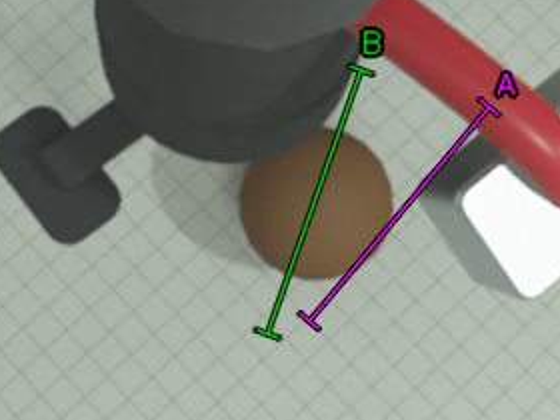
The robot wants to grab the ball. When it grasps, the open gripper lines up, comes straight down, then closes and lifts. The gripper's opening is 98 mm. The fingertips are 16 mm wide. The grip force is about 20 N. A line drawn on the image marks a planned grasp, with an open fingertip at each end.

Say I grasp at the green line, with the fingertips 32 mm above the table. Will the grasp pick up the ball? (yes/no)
yes
